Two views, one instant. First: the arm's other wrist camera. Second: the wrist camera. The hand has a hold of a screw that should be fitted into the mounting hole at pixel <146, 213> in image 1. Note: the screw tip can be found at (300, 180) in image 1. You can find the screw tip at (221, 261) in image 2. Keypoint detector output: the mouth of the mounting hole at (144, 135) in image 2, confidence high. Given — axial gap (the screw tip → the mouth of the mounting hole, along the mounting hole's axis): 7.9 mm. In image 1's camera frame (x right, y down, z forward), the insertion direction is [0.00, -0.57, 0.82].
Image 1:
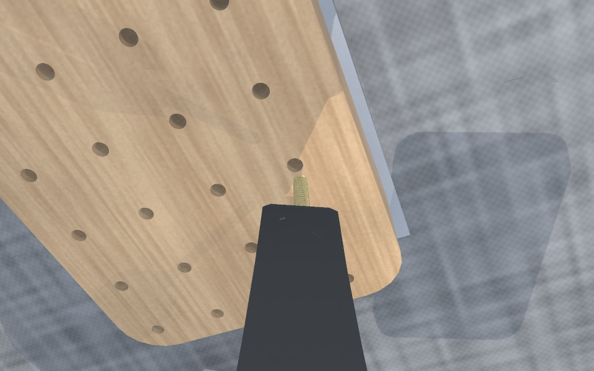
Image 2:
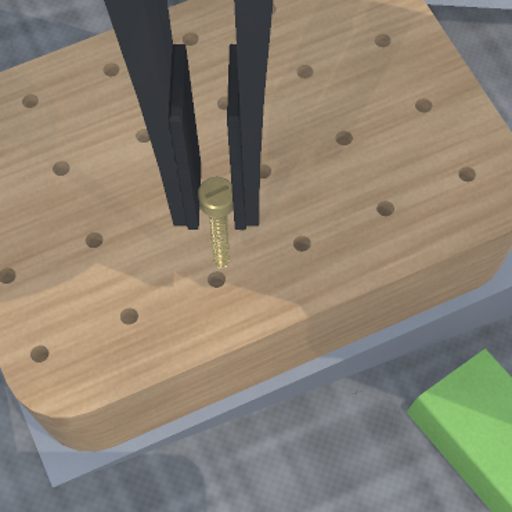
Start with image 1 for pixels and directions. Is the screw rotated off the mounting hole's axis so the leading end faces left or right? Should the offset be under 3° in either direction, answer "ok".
ok

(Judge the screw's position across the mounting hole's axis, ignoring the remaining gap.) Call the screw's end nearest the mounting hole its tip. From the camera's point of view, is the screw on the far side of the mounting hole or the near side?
The near side

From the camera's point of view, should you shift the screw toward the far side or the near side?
The far side
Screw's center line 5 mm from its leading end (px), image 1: (301, 195)
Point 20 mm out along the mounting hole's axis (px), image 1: (120, 277)
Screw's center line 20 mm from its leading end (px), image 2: (216, 192)
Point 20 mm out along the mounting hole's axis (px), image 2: (125, 54)
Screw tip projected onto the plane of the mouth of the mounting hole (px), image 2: (224, 284)
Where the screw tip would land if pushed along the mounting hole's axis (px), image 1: (300, 159)

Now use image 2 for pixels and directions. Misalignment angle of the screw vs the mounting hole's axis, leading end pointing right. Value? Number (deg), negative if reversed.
-1
